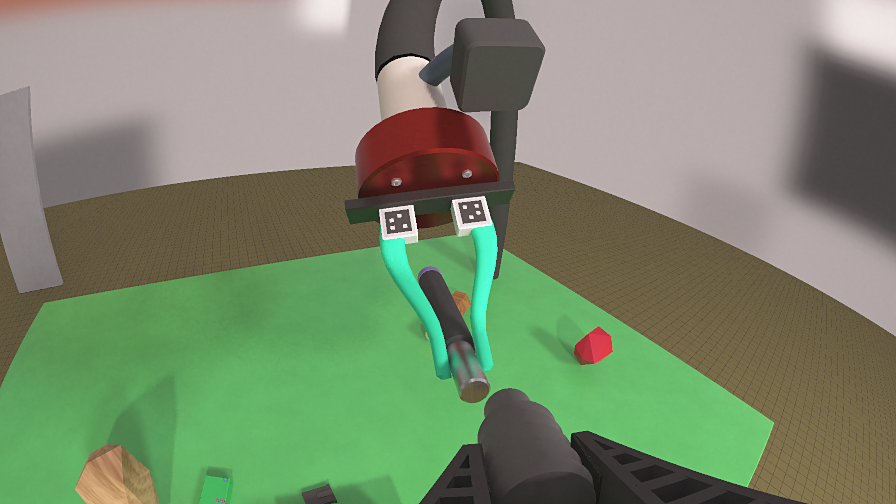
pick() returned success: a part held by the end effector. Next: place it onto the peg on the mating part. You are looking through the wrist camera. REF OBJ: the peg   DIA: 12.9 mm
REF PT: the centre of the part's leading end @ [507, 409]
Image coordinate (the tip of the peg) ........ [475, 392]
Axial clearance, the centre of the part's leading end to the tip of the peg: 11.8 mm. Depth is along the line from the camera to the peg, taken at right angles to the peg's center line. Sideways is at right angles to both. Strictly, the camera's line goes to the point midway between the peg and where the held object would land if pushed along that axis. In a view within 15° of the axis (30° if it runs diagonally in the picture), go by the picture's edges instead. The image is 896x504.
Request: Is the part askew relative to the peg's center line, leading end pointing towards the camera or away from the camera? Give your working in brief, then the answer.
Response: If it were straight, the part would be seen about 46° from end-on
It's seen about 26° from end-on
Its tail end leans 46 - 26 = 20° towards the camera, so its leading end points away from the camera
Answer: Away

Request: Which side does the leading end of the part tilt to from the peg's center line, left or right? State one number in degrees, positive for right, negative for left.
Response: +3

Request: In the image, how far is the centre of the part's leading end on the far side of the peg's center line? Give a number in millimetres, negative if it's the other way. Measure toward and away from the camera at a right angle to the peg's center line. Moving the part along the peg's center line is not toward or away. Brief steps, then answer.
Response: Leading end at [507, 409], peg at [475, 392]
Gap along the axis ≈ 11.8 mm
Pushed straight on, it lands at [498, 391]
Its miss has a component of 8.4 px away from the camera
Scale that way ≈ 1.86 px/mm
Offset = 8.4 / 1.86 = 4.5 mm
Answer: +4.5
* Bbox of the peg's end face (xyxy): [461, 381, 488, 402]
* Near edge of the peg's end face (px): [470, 382]
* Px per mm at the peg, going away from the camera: 1.9
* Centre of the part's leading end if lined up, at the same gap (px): [483, 411]
